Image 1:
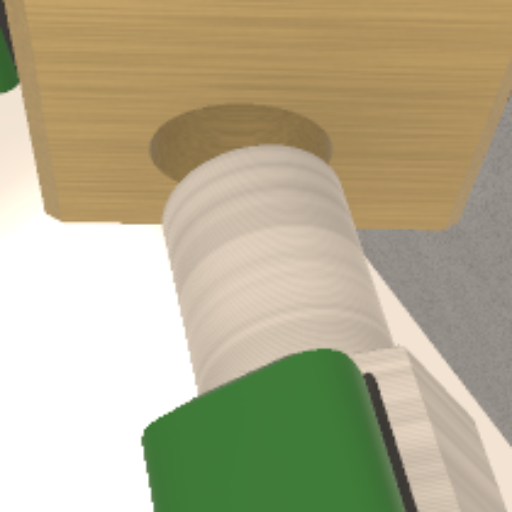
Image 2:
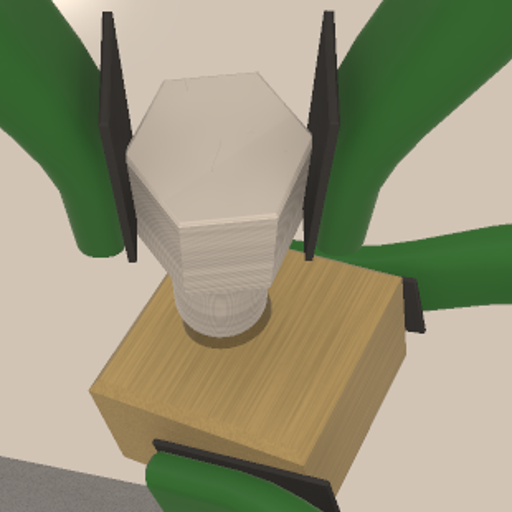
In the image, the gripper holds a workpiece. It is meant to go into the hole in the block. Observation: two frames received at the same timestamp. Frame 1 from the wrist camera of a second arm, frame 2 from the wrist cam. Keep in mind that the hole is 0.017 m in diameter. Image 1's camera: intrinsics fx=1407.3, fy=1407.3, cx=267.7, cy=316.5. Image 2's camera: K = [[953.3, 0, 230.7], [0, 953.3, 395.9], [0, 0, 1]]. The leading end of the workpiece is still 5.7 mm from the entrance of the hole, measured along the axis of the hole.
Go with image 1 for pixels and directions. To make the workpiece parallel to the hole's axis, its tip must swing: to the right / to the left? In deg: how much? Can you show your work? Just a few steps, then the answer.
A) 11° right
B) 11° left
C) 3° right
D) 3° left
Tip at (250, 205)
10 mm back along its center line: (273, 286)
If it were straight, that would be at (251, 306)
The difference has a component of 21.7 px to the right
At about 11.48 px/mm, that's 21.7 / 11.48 = 1.9 mm
Its back end leans asin(1.9 / 10) = 11° that way, so its tip points to the left
Answer: A
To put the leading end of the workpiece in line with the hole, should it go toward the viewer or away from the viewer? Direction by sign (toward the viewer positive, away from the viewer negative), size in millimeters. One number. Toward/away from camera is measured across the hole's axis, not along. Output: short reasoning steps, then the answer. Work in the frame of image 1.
Image 1: tip at (250, 205), hole at (241, 152)
Image 2: tip at (220, 296), hole at (226, 312)
Let g be the gap along the axis, d the offset away from image 1's camera, and s the offset to the right in image 1
s ≈ 0.9 mm
In image 1 it looks 4.8 mm out along the axis: 0.87 g + 0.49 d = 4.8
In image 2 it looks -0.2 mm across the axis (right is positive): -0.79 d - 0.61 s = -0.2
Solving: g = 5.8 mm, d = -0.4 mm
Answer: -0.4
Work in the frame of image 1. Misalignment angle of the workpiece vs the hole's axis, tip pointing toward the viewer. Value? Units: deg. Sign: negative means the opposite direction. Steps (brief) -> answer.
If it were straight, the workpiece would be seen about 63° from end-on
It's seen about 47° from end-on
Its back end leans 63 - 47 = 16° toward the viewer, so its tip points away from the viewer
Answer: -16
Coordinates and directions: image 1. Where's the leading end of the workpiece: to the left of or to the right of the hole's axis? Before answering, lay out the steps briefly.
Tip at (250, 205), hole at (241, 152)
Gap along the axis ≈ 5.7 mm
Pushed straight in, it lands at (250, 149)
Its miss has a component of 9.9 px to the right
Scale that way ≈ 10.83 px/mm
Offset = 9.9 / 10.83 = 0.9 mm
Answer: right
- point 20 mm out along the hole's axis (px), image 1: (240, 353)
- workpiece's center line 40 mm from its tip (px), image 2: (219, 181)
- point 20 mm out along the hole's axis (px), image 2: (204, 237)
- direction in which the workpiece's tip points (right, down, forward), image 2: [-0.01, 0.30, 0.95]
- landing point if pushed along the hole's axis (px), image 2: (226, 316)
